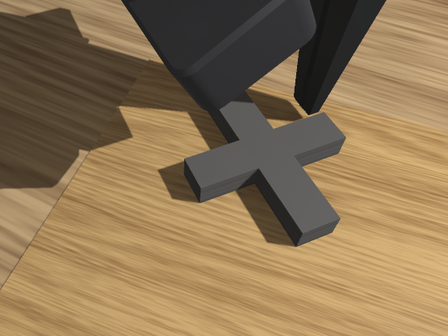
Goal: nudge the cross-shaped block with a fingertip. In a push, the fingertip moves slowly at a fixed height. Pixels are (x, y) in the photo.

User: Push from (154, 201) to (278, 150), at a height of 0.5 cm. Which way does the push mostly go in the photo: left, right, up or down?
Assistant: right

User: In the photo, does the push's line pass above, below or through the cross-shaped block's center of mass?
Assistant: Through it

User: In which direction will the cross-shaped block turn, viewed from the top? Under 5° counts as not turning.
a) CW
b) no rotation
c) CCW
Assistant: b
